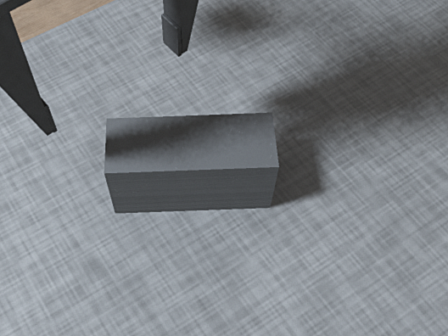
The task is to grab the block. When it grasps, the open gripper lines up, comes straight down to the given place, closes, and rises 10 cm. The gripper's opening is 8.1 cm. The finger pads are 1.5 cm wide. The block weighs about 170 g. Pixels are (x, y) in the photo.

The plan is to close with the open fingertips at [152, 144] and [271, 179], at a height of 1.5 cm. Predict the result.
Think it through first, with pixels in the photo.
Way in: a finger hits the block at [276, 151].
Answer: A finger hits the block on the way in.
